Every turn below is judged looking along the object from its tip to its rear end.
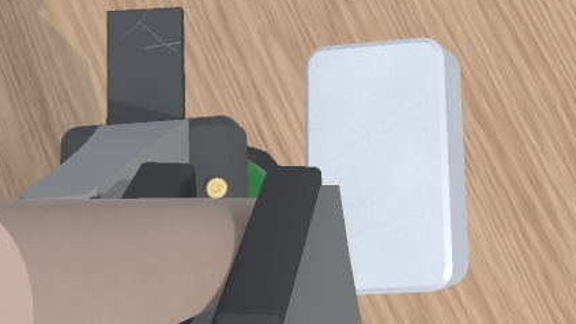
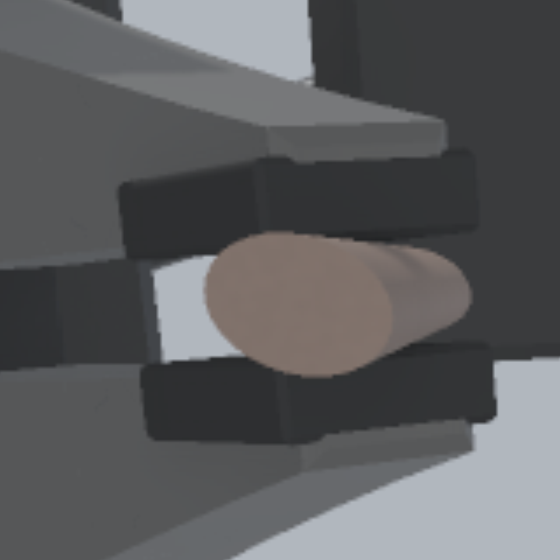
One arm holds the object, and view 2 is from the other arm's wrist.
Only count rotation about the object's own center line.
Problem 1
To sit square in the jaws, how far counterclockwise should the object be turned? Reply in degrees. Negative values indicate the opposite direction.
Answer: 20

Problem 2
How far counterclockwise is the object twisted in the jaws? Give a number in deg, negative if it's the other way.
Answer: -20

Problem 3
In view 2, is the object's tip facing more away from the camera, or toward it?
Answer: toward

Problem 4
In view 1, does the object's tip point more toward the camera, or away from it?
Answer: away
